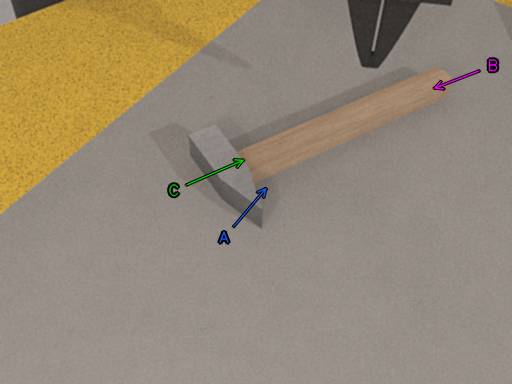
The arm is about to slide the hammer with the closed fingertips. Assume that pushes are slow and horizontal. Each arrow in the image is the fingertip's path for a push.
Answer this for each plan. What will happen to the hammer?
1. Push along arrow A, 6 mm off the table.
It slides, and turns counterclockwise by about 30° (seen from above).
